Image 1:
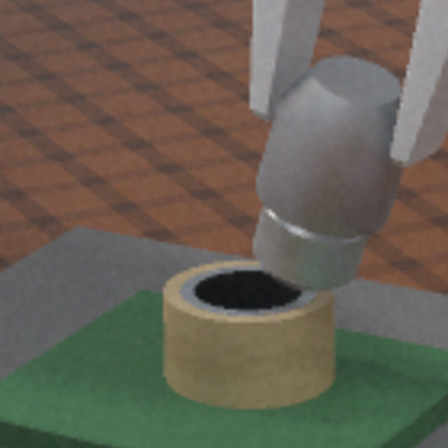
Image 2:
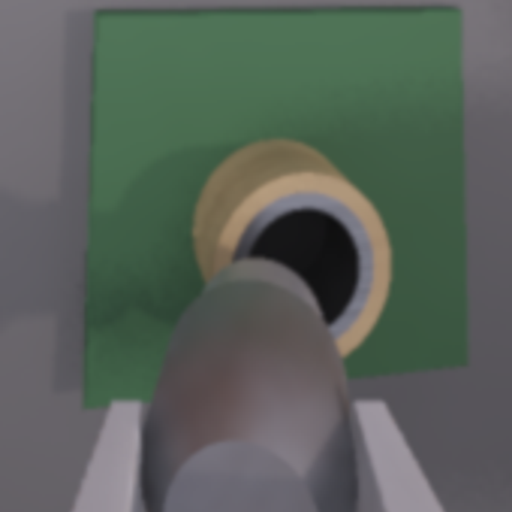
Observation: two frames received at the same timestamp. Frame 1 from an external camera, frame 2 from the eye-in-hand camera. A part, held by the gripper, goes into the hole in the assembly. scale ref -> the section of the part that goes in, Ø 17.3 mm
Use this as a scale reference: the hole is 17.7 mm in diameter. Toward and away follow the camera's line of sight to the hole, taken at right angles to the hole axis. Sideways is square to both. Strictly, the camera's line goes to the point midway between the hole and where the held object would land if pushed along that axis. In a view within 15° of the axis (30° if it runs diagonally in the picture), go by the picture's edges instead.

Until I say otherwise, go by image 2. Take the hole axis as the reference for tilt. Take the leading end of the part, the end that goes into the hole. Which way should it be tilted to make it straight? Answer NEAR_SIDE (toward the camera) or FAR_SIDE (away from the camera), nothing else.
NEAR_SIDE
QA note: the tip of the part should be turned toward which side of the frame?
Left
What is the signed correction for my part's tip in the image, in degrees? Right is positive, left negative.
-14°
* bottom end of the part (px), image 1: x=301, y=270
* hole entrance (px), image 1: x=247, y=290
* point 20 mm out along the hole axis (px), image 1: x=245, y=175
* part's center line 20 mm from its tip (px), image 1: x=331, y=167
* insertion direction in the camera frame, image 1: [0.08, 0.95, 0.31]
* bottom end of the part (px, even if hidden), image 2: x=259, y=318
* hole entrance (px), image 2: x=303, y=271
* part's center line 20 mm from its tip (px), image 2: x=251, y=411
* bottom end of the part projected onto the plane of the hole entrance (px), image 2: x=252, y=303
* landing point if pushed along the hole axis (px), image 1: x=301, y=291
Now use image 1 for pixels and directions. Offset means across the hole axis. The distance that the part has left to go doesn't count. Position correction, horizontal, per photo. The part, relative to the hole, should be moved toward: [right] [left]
Left
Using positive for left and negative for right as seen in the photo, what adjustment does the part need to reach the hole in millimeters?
+8.6 mm
